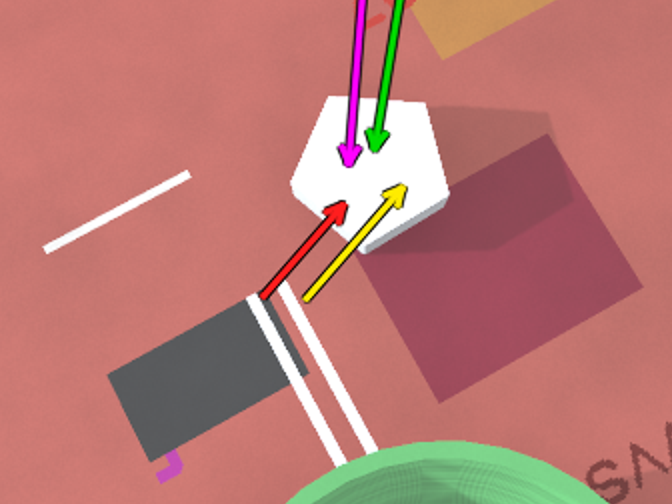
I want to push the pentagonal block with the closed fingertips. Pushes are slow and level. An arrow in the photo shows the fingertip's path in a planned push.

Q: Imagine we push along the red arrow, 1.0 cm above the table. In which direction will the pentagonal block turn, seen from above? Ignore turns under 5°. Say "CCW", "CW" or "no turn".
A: no turn
